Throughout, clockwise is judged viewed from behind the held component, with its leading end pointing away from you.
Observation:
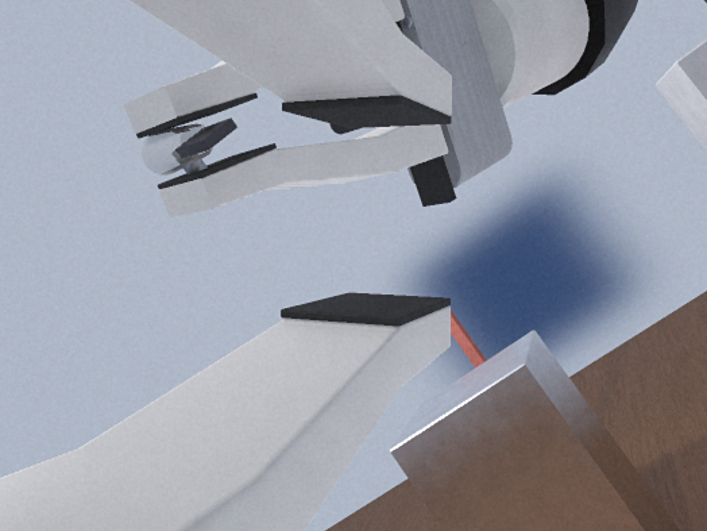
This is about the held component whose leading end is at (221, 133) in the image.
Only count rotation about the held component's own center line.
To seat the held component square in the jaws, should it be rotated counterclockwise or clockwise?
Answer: counterclockwise
